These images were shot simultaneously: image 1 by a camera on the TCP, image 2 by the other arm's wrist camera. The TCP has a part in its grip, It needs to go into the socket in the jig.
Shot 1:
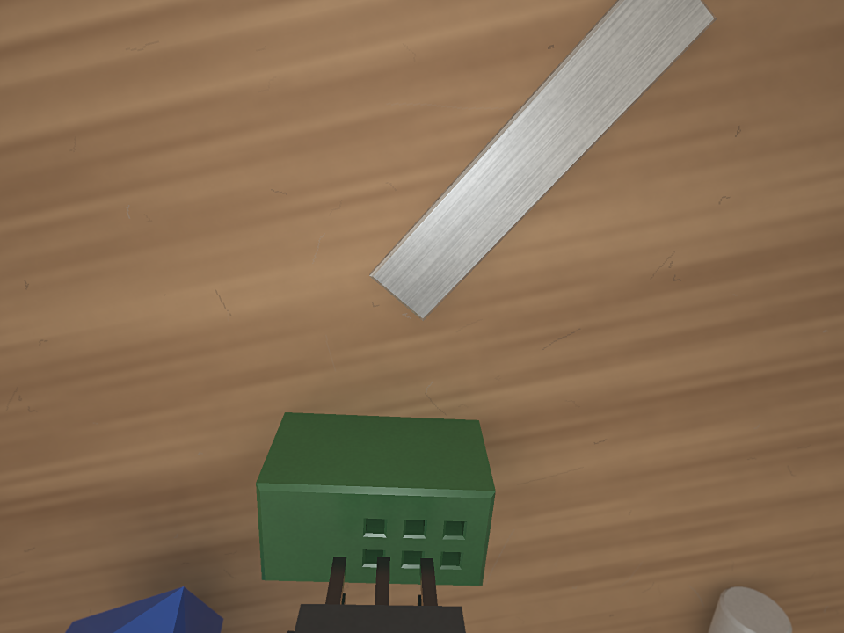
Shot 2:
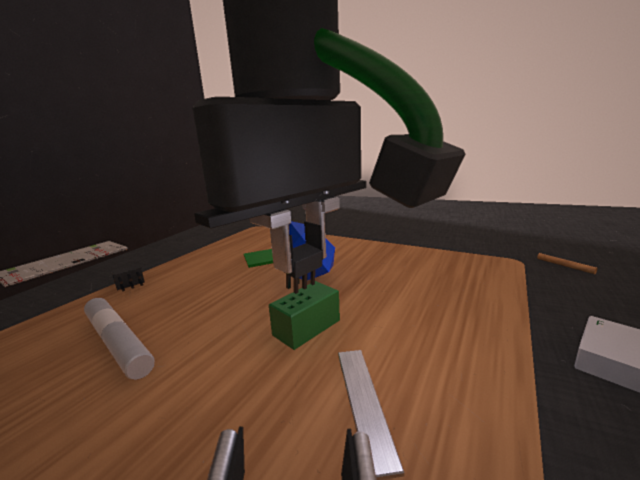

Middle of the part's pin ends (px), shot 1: [382, 581]
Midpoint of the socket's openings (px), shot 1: [413, 544]
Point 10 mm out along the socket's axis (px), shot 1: [414, 586]
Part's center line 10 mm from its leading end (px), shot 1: [380, 624]
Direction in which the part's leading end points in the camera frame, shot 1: [-0.04, -0.24, 0.97]
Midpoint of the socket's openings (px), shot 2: [295, 300]
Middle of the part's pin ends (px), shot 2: [300, 286]
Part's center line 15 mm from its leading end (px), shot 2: [300, 267]
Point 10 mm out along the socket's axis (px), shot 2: [294, 287]
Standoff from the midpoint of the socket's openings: 8.8 mm
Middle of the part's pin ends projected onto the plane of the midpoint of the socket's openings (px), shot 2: [301, 296]
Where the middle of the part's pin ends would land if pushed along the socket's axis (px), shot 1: [384, 545]

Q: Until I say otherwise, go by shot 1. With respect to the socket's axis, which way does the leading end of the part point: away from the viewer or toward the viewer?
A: Away

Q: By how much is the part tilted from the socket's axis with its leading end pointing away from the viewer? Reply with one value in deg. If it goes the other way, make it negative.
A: 7.3

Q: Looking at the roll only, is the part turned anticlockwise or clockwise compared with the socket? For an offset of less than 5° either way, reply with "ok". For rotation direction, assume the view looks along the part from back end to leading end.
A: ok
